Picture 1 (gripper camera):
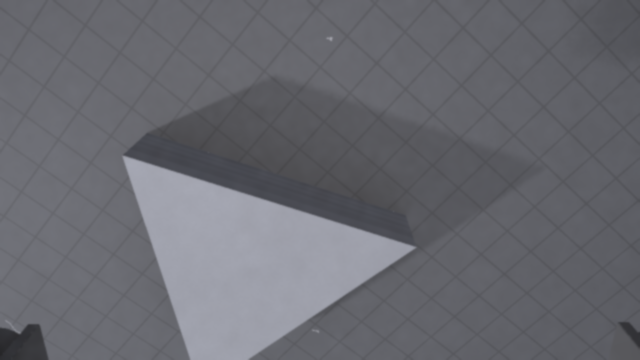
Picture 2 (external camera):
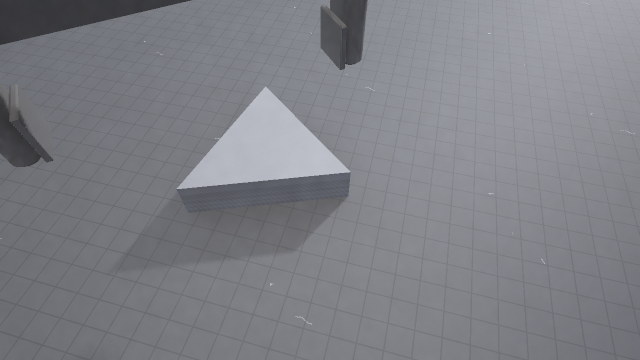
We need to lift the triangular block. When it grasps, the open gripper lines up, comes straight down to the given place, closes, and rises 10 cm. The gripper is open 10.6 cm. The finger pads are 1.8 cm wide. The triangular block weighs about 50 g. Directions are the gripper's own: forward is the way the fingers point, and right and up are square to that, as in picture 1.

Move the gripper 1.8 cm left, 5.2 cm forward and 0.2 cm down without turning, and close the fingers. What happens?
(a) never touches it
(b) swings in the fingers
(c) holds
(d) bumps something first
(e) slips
c
